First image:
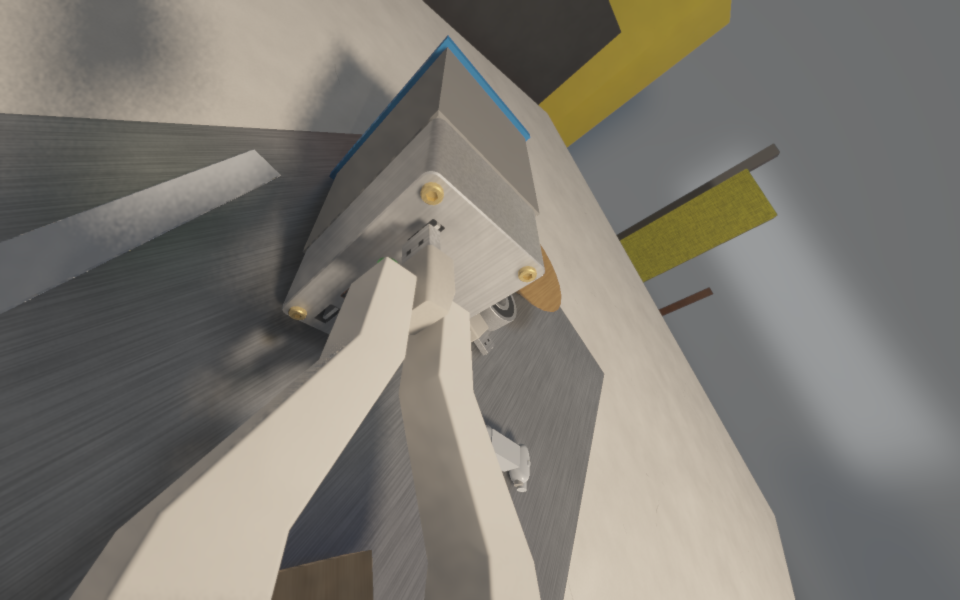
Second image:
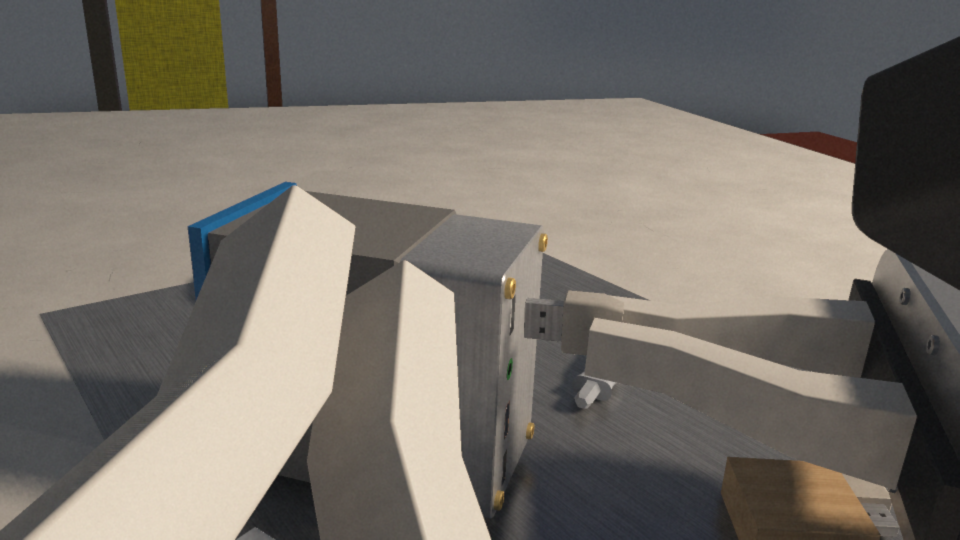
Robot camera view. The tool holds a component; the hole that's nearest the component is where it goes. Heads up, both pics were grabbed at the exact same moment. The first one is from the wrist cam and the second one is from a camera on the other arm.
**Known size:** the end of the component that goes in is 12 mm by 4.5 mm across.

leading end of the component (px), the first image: [420, 238]
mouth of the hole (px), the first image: [425, 234]
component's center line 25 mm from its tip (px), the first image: [420, 304]
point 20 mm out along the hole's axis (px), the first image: [419, 280]
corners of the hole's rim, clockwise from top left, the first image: [406, 240], [433, 218], [445, 228], [418, 249]
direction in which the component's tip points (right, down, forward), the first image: [-0.09, -0.78, 0.62]
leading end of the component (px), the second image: [525, 317]
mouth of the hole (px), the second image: [512, 315]
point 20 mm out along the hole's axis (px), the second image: [575, 325]
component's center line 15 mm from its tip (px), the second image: [573, 322]
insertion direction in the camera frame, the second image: [-0.95, -0.14, 0.26]
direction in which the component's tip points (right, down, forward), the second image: [-0.98, -0.08, 0.20]
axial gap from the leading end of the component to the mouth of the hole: 4.7 mm
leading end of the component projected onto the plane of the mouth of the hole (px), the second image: [510, 315]
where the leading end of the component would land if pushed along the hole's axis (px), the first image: [422, 228]
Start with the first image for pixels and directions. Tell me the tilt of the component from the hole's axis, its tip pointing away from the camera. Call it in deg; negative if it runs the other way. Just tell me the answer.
-1
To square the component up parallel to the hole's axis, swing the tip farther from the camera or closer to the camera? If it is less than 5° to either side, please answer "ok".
ok
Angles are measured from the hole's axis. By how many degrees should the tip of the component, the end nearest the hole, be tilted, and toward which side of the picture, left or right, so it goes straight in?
5° to the right
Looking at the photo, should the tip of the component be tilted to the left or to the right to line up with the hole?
To the right.
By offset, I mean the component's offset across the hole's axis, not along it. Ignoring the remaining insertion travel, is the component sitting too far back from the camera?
No.
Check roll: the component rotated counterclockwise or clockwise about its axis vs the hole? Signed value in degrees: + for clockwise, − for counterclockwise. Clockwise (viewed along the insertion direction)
1
